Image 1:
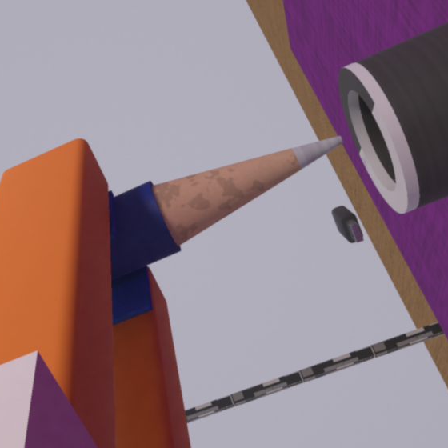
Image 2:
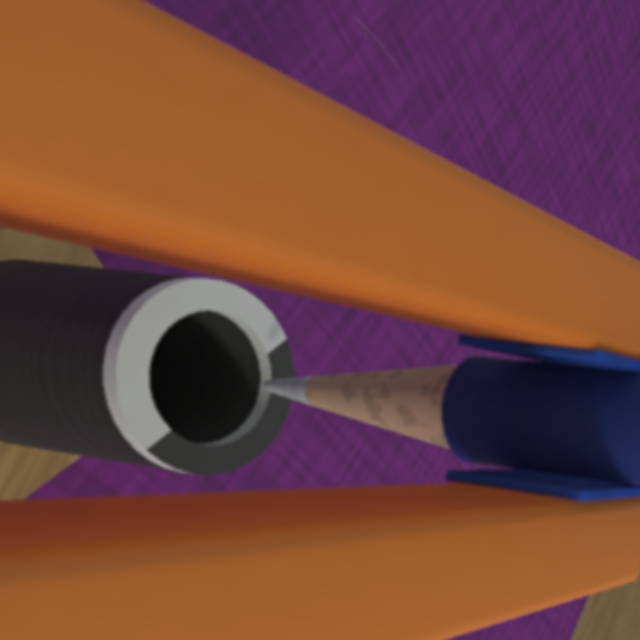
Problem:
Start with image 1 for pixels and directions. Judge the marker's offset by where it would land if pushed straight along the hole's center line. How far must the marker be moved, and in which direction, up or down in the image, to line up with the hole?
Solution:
2.3 mm down

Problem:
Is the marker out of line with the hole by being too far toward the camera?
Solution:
No

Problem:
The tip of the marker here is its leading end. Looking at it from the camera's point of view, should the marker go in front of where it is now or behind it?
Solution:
front
